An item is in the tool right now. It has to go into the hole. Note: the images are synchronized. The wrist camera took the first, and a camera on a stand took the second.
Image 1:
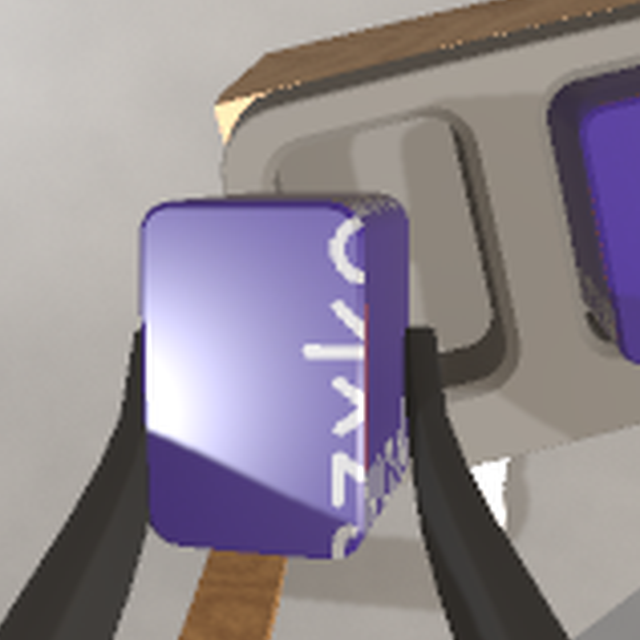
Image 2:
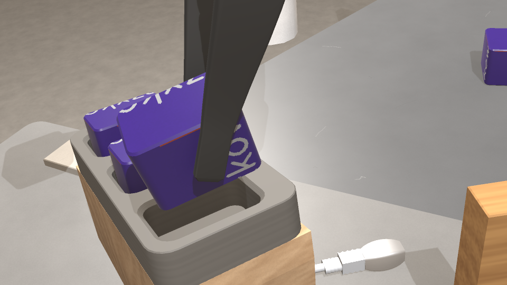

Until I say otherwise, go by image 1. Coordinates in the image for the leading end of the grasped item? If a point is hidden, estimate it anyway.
(314, 341)
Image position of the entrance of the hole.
(395, 271)
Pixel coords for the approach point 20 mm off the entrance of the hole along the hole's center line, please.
(405, 311)
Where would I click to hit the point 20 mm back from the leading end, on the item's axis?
(276, 366)
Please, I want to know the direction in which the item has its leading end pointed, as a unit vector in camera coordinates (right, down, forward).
[0.26, -0.09, 0.96]
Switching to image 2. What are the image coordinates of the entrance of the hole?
(200, 202)
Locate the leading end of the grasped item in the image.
(203, 167)
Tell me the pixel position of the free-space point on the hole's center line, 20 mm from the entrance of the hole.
(191, 161)
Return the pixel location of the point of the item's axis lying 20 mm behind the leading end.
(186, 132)
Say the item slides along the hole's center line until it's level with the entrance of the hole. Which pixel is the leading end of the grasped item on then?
(214, 216)
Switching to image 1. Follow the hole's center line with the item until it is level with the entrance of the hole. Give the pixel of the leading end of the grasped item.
(313, 291)
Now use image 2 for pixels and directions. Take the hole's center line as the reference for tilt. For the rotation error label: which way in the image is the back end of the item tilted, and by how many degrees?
Left, 10°
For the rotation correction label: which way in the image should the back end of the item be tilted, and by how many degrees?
Right, 10°
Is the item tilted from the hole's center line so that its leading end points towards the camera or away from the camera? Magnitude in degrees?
15 deg away
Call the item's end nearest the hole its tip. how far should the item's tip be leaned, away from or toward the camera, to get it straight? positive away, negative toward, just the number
-15°
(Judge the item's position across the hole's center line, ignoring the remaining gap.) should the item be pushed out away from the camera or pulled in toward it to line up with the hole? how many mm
pushed out away from the camera, 13 mm
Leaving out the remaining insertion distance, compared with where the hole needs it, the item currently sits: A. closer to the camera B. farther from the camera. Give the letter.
A
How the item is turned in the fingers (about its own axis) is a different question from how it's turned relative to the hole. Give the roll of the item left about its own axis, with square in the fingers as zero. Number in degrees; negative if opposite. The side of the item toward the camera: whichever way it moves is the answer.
0
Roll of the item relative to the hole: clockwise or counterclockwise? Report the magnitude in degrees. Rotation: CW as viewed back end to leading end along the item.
13 deg clockwise
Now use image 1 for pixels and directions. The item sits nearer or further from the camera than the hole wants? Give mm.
Further, 1 mm.
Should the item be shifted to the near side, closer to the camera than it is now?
Yes
